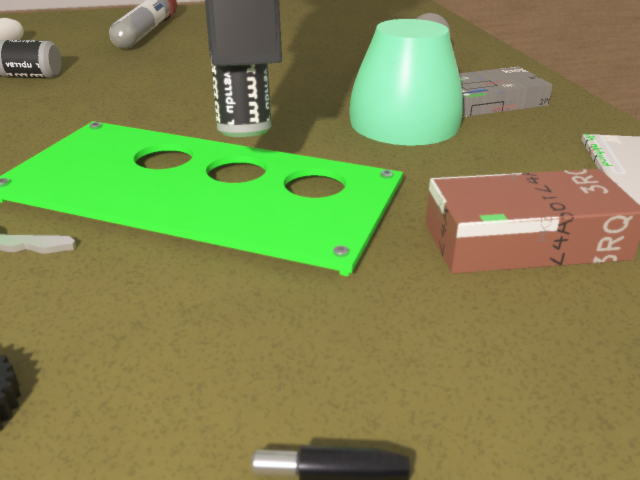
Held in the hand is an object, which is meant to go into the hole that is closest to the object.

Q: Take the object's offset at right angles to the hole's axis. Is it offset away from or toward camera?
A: Toward

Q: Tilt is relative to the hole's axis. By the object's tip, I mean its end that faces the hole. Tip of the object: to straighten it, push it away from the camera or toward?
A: Away

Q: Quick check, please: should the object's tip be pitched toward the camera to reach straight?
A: No

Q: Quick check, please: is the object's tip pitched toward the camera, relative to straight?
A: Yes

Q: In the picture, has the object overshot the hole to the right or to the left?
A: It has overshot to the right.

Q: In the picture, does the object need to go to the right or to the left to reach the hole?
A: It needs to go to the left.
